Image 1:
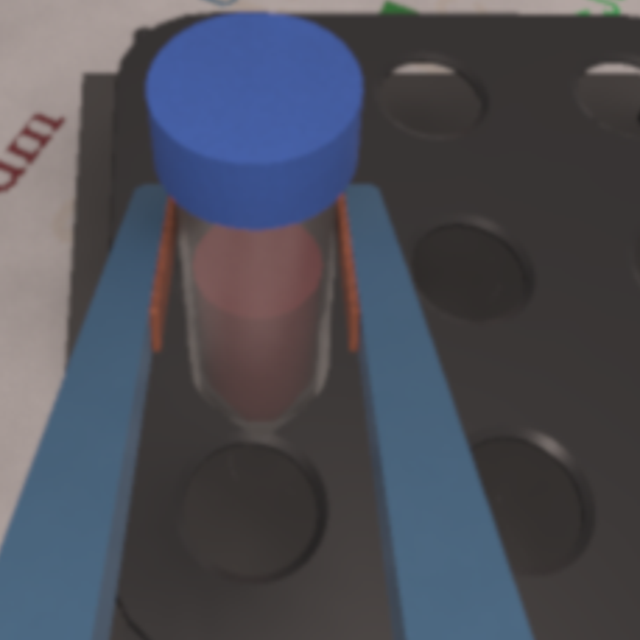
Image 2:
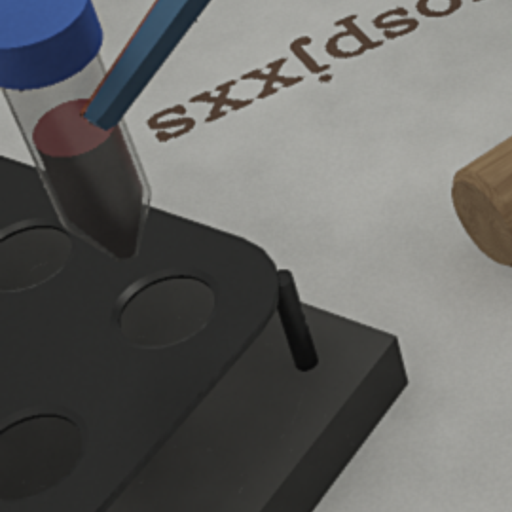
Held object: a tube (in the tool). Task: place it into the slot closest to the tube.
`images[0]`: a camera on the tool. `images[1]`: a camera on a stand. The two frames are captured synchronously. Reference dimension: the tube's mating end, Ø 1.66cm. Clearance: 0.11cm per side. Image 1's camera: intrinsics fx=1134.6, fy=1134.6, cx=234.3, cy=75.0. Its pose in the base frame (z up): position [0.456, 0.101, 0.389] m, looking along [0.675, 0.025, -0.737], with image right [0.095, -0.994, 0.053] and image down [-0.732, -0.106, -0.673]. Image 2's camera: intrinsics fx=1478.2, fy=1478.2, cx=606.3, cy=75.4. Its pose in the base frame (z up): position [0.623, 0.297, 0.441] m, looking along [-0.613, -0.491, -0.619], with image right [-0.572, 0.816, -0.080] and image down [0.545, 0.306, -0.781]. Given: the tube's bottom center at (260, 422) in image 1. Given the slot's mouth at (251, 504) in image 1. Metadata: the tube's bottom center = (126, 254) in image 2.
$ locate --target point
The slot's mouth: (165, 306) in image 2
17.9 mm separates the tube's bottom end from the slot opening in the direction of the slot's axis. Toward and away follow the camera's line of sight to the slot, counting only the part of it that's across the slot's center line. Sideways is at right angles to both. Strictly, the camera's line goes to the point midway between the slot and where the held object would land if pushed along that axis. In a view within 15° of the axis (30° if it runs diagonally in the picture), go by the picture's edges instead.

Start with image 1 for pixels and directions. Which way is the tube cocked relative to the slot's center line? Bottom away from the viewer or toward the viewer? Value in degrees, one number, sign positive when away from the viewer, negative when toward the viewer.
-2.6
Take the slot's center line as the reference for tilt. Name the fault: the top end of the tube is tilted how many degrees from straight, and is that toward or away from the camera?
2.6 degrees away from the camera
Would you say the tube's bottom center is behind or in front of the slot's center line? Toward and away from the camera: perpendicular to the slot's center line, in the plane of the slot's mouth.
Behind
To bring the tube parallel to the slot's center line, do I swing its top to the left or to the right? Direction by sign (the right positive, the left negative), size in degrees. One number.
5.0
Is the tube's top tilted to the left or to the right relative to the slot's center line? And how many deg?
5.0° left
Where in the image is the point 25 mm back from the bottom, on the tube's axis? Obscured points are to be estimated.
(258, 312)
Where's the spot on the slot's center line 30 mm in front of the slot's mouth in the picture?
(267, 405)
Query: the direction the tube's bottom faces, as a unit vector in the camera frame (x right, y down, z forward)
[0.03, 0.72, 0.70]
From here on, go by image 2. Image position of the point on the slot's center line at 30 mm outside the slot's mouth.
(122, 195)
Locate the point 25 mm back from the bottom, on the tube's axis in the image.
(89, 163)
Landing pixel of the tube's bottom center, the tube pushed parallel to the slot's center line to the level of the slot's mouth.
(152, 319)
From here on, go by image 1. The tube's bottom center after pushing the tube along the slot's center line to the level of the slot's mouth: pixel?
(251, 478)
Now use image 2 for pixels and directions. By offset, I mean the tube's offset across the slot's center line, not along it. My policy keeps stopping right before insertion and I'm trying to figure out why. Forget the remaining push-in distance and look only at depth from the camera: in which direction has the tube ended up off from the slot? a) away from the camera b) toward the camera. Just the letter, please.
b
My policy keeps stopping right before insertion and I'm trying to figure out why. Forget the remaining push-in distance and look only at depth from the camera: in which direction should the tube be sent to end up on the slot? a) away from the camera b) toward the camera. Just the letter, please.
a
